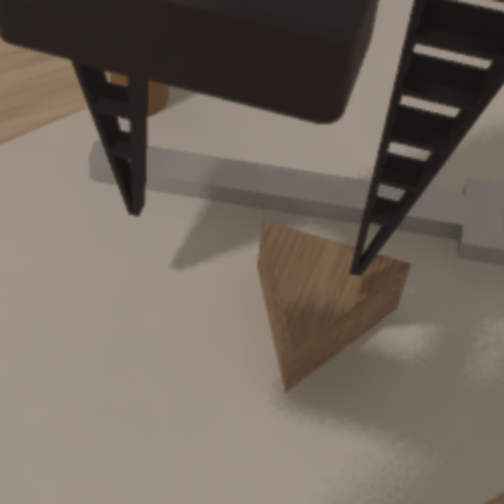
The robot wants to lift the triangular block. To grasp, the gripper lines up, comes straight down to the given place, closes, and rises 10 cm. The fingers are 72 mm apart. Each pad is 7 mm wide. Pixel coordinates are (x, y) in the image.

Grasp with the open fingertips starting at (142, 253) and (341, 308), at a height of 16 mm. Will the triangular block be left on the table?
Yes.
